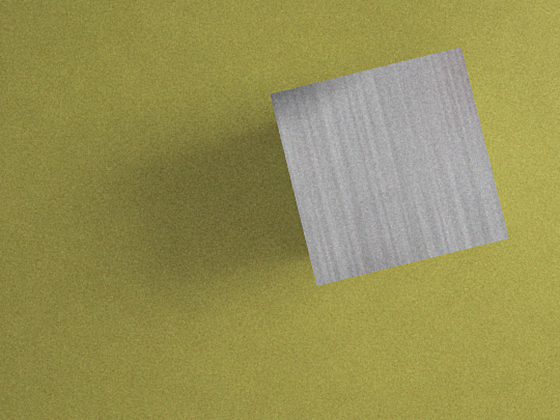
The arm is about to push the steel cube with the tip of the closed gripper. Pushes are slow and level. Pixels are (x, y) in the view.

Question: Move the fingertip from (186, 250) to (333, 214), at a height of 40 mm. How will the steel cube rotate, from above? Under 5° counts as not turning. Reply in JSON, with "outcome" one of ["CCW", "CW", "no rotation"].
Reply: {"outcome": "CCW"}
